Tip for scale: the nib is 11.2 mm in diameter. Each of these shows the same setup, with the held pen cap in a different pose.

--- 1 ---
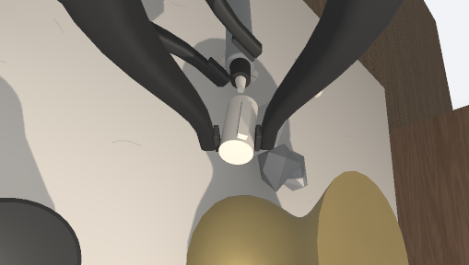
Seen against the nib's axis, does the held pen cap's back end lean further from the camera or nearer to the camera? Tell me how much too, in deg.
nearer, 2°
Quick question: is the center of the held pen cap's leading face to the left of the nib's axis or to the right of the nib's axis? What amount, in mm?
right, 1 mm
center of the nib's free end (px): (240, 90)

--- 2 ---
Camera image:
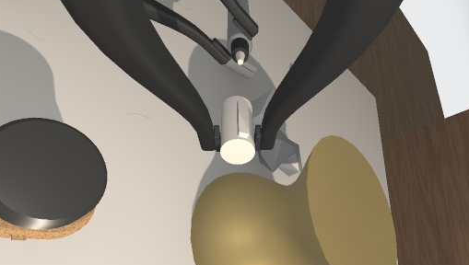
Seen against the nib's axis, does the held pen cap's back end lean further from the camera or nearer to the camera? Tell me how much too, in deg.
further, 1°
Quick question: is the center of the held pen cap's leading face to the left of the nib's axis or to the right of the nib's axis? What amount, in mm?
left, 3 mm
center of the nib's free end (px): (240, 62)

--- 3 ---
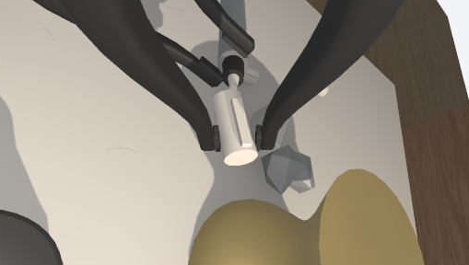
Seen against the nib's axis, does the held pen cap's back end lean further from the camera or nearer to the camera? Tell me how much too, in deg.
further, 17°
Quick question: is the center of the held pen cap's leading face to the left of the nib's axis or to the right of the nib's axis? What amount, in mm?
left, 3 mm
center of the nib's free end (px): (233, 88)

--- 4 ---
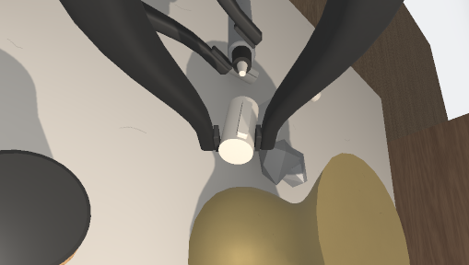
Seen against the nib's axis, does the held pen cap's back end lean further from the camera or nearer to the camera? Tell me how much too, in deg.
nearer, 1°
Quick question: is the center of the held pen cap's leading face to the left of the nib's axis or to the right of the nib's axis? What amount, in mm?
0 mm
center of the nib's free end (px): (242, 73)

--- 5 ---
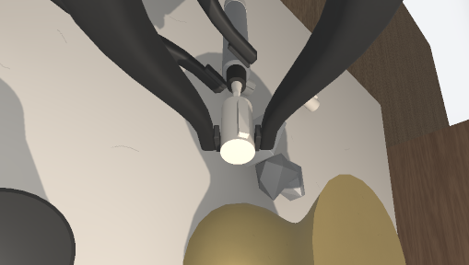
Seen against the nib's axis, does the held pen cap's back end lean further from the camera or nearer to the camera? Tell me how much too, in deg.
0°
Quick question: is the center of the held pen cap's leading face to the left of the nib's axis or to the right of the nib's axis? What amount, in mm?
0 mm
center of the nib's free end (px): (236, 94)

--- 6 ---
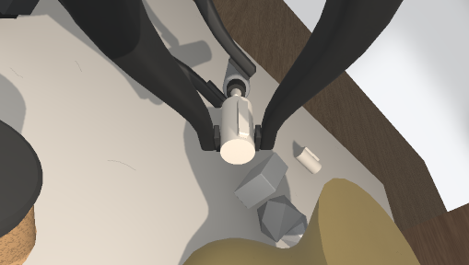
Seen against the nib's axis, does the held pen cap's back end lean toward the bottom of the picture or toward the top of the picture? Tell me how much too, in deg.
down, 20°
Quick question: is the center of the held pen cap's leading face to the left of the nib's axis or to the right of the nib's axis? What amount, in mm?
right, 1 mm
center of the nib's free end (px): (235, 97)

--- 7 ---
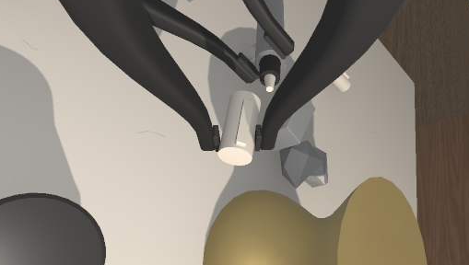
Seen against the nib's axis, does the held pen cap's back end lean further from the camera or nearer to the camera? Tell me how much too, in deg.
further, 8°
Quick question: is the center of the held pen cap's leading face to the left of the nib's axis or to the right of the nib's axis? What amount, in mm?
left, 11 mm
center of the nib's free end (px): (269, 89)
